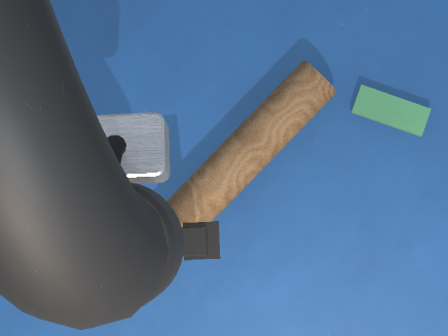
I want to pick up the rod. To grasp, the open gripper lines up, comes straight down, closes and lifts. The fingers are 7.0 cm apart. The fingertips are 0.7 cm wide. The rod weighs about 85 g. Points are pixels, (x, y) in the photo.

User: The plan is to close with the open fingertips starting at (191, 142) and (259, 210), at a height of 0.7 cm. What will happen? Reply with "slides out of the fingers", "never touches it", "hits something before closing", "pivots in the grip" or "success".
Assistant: success
